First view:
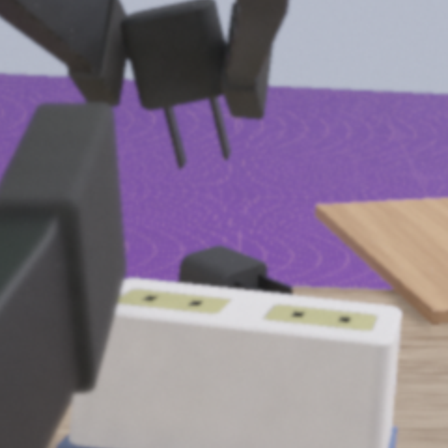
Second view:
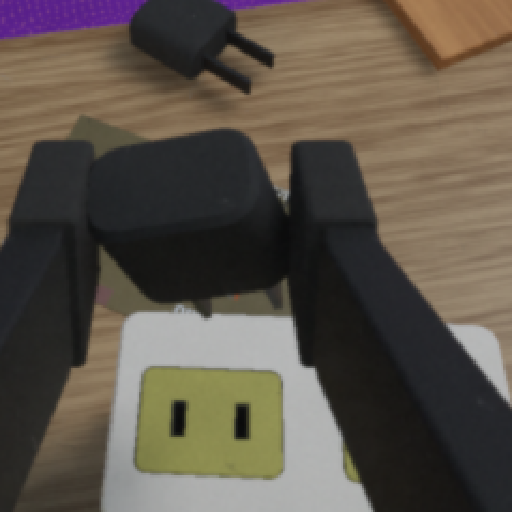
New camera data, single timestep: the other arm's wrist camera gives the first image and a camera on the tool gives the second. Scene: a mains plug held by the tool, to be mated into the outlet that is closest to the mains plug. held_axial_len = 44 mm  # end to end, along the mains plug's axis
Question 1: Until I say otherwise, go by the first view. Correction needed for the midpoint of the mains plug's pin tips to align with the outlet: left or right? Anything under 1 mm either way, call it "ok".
Left
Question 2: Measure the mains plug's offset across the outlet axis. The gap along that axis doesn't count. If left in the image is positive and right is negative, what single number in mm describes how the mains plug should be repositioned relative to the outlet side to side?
+5.6 mm
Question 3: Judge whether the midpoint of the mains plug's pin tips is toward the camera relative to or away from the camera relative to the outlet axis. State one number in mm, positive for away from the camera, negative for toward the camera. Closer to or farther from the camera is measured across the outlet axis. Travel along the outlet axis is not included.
+1.8
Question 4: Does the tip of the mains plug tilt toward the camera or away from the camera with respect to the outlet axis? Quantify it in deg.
Away, 10°
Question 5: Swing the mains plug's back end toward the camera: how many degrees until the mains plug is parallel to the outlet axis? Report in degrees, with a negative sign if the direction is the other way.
-10
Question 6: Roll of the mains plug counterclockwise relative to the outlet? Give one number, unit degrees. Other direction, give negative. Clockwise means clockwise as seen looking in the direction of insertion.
+3
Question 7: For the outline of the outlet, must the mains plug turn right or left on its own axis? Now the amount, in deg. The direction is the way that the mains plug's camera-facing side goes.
Left, 3°
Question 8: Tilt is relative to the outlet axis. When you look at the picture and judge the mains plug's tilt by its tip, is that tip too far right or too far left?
The tip is too far right.
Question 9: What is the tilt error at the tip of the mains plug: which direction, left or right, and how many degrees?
Right, 18°
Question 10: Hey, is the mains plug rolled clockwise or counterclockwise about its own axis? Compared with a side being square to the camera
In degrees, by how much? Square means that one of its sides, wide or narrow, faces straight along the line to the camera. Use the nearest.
Clockwise, 12°
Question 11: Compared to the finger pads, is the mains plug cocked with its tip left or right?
Right
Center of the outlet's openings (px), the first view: (172, 300)
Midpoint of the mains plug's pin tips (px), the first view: (205, 161)
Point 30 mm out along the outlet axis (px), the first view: (182, 191)
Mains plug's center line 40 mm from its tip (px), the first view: (170, 21)
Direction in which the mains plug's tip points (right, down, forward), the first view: [0.21, 0.96, 0.20]
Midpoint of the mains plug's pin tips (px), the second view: (242, 297)
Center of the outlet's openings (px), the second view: (210, 419)
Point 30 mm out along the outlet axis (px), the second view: (212, 337)
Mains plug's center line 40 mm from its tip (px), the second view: (174, 192)
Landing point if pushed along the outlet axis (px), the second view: (235, 407)
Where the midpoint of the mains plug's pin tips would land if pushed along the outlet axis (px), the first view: (193, 300)
